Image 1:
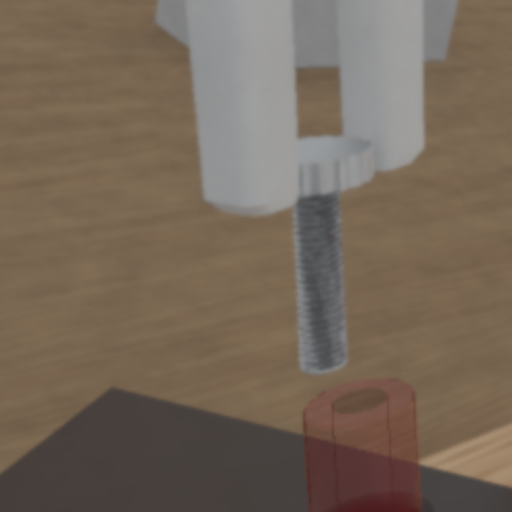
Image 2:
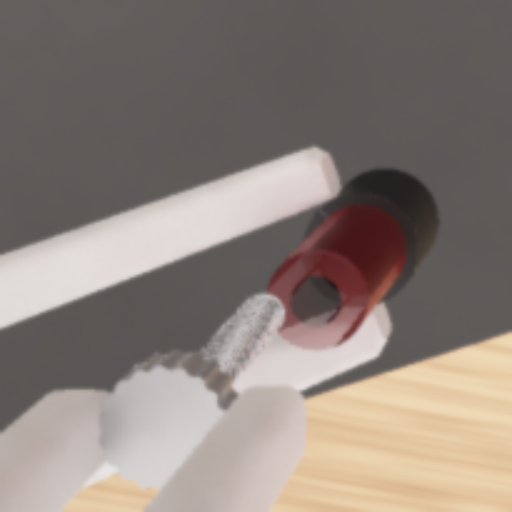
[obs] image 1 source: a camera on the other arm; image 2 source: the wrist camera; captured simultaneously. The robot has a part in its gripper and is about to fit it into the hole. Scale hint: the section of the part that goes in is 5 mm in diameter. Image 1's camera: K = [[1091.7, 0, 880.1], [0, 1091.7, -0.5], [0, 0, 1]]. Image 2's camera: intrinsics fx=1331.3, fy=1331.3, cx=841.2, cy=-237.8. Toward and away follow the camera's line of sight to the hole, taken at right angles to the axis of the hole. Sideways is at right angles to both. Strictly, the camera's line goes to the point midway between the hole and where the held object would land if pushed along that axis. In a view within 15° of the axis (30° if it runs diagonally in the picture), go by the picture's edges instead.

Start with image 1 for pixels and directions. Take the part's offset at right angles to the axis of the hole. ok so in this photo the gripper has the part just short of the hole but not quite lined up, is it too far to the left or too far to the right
too far to the left

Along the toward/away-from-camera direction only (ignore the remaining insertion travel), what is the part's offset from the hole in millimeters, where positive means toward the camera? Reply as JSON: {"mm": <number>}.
{"mm": 1.8}

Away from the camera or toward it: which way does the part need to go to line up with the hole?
away

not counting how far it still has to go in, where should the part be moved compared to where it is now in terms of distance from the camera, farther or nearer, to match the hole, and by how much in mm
farther, 1.8 mm
